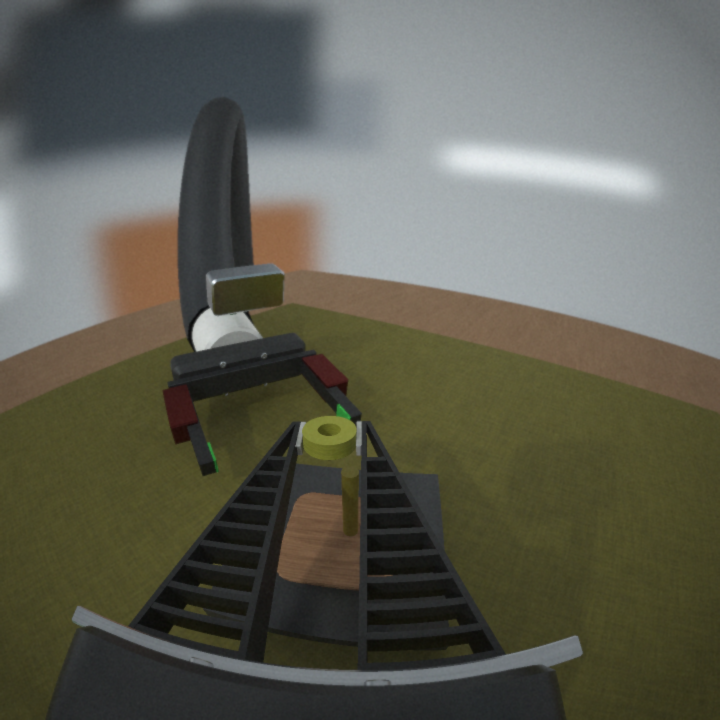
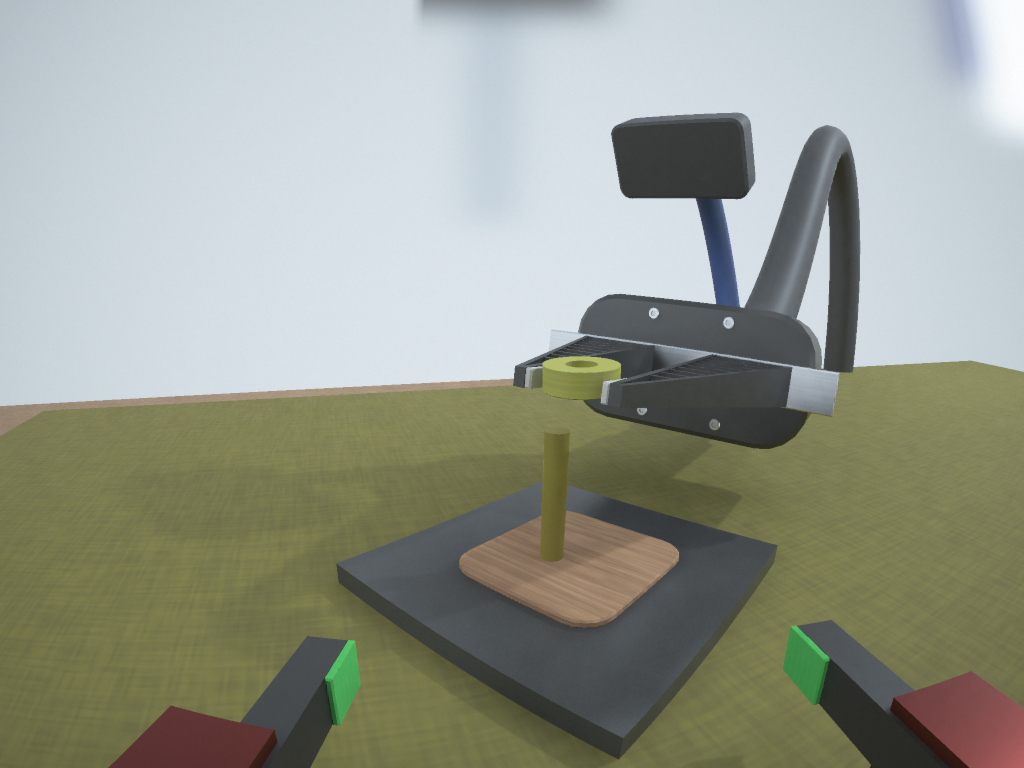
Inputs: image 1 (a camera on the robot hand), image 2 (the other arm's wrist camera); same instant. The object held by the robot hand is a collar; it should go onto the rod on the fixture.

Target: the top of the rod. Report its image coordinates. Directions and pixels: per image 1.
[350, 471]
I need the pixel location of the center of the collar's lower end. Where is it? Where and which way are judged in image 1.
[329, 444]
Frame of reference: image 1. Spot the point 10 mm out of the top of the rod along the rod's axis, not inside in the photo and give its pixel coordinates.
[349, 454]
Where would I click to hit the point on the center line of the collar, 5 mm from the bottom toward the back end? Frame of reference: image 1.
[329, 434]
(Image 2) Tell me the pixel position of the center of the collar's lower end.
[581, 389]
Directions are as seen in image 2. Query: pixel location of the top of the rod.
[557, 430]
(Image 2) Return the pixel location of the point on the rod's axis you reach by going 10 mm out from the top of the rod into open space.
[558, 397]
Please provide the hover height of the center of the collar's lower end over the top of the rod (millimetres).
14 mm
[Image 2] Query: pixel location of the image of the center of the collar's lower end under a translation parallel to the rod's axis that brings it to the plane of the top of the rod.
[579, 436]
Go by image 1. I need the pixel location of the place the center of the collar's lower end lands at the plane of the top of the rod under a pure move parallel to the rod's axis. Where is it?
[331, 469]
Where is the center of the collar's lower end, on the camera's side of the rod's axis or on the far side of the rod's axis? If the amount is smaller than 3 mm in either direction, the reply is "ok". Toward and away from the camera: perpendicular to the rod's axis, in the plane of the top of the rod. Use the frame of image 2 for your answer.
camera's side
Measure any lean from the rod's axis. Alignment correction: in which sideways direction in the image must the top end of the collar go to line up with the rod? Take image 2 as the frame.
Right
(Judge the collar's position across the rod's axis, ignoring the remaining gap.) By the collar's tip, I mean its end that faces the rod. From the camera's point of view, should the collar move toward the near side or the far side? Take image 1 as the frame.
Toward the near side.
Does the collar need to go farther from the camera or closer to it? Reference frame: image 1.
Closer to the camera, by 2 mm.
